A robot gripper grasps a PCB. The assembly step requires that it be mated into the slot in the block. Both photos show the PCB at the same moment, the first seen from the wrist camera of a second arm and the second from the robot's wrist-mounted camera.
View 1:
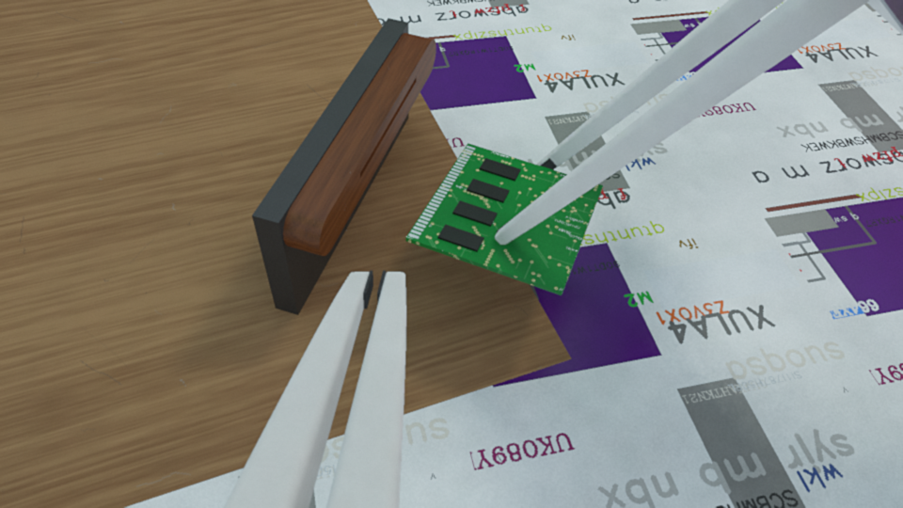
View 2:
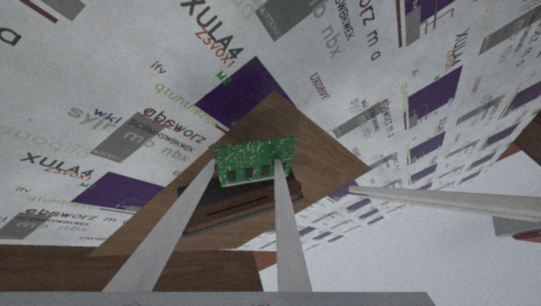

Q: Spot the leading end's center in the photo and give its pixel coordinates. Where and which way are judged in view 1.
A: (438, 188)
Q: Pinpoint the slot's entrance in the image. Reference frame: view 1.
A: (390, 123)
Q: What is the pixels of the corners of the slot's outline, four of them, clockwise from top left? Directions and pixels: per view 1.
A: (416, 76), (416, 81), (360, 177), (360, 172)
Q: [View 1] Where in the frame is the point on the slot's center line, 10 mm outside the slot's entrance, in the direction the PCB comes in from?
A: (414, 129)
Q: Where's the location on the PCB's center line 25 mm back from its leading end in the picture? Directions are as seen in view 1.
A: (501, 209)
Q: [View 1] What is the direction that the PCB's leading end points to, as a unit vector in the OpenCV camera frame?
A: [-0.93, -0.32, 0.20]
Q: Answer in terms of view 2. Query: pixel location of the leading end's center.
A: (255, 181)
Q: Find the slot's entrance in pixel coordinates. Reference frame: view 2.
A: (238, 205)
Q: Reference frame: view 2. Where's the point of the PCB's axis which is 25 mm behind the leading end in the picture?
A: (255, 165)
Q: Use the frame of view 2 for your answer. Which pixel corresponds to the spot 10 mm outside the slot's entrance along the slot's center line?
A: (236, 201)
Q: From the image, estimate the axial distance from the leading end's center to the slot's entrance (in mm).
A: 27.0
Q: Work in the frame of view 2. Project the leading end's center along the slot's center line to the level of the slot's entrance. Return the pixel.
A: (256, 193)
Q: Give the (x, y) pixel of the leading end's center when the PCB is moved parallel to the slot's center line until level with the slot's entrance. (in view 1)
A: (371, 170)
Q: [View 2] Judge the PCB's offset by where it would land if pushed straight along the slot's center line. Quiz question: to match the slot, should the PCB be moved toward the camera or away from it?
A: Toward it
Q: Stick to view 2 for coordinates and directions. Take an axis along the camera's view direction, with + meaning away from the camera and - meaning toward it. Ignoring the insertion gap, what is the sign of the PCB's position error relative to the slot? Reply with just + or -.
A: +
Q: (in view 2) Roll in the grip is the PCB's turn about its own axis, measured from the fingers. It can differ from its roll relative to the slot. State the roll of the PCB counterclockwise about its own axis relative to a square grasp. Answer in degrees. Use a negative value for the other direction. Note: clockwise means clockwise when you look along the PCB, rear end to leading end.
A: 13
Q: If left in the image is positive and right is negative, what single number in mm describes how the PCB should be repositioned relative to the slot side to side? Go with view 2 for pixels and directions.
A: +20.2 mm
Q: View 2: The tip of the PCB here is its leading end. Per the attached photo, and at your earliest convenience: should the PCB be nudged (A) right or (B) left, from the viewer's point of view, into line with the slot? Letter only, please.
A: B
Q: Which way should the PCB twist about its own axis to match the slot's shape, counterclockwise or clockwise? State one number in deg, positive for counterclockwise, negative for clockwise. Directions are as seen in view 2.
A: 5
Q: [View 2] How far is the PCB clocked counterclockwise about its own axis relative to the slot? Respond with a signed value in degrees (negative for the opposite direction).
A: -5
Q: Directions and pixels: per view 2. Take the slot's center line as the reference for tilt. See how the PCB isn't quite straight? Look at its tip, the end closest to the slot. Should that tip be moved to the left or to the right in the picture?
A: Right
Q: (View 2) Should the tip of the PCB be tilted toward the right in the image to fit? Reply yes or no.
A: yes
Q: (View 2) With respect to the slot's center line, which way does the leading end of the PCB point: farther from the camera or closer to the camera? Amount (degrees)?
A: 1° closer
